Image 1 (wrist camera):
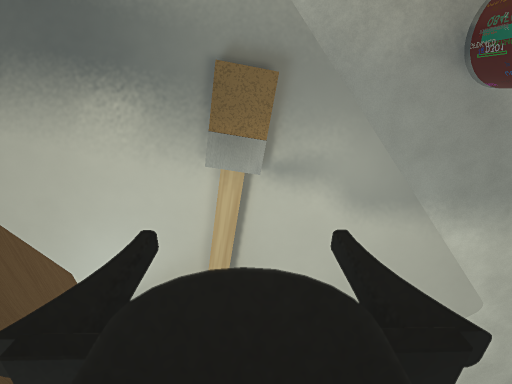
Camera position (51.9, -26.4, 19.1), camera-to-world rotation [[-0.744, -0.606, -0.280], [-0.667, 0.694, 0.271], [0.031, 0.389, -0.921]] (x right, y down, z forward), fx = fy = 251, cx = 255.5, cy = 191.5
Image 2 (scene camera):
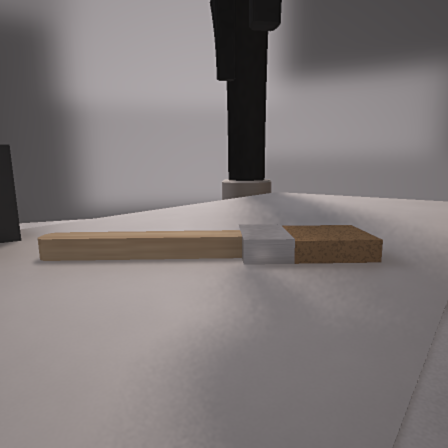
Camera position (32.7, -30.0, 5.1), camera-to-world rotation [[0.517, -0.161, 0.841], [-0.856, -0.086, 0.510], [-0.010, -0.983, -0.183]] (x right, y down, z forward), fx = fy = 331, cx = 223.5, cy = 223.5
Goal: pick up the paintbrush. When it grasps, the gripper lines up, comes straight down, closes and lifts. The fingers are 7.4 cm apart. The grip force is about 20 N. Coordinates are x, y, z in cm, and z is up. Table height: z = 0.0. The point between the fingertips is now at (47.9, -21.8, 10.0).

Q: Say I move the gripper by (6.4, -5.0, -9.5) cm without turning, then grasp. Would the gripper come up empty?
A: Yes

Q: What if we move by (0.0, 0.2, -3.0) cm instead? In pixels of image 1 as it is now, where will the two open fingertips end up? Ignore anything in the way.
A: (173, 211) and (311, 211)

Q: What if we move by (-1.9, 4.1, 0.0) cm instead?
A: (143, 316) and (294, 314)
